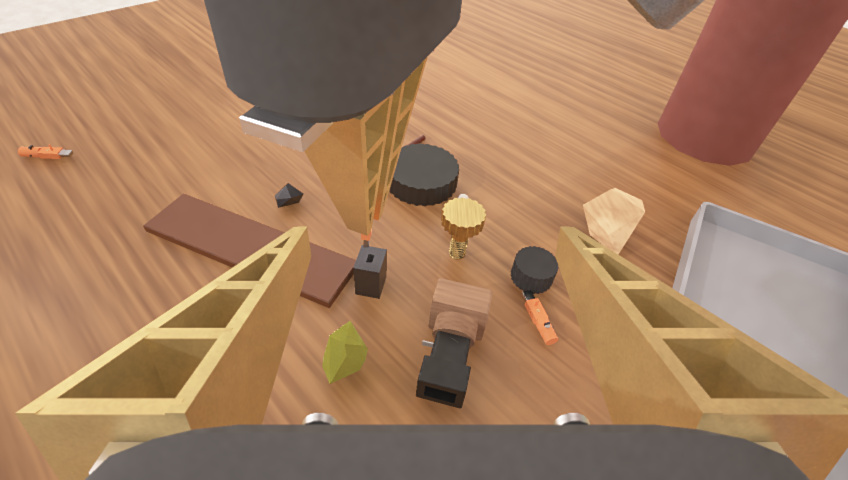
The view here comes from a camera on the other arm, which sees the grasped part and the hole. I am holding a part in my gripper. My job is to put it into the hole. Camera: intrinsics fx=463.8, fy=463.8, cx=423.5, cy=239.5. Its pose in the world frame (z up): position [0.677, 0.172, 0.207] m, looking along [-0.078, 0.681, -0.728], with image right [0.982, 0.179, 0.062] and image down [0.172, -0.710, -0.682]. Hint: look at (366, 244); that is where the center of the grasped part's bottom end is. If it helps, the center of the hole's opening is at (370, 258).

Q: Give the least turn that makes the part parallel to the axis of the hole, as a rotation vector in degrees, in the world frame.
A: [1, 0, 0]
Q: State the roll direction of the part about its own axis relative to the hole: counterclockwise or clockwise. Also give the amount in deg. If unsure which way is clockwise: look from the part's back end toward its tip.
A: Hard to tell from this view: somewhere between 20 deg clockwise and 11 deg counterclockwise. A closer look or another angle would help.
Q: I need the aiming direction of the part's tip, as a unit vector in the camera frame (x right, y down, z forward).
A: [-0.07, 0.70, 0.71]
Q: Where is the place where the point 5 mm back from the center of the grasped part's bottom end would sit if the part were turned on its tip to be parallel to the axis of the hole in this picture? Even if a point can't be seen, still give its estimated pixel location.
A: (366, 237)
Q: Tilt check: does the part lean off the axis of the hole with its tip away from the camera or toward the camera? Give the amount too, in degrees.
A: Unclear from this view: somewhere between 11 deg toward and 20 deg away. I'd look again from closer, or from another side.
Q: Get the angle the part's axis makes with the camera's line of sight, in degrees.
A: 44 deg
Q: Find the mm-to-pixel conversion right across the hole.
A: 1.9
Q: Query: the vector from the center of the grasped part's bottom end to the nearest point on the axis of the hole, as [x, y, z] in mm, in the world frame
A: [1.6, 0.0, 0.0]
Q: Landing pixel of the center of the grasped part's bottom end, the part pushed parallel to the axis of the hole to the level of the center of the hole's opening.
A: (367, 257)
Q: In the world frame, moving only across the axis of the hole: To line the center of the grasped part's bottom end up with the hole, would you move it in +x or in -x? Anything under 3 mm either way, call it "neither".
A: neither
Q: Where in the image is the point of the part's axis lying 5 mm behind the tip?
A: (366, 237)
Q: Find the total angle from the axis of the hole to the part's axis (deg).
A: 1 deg
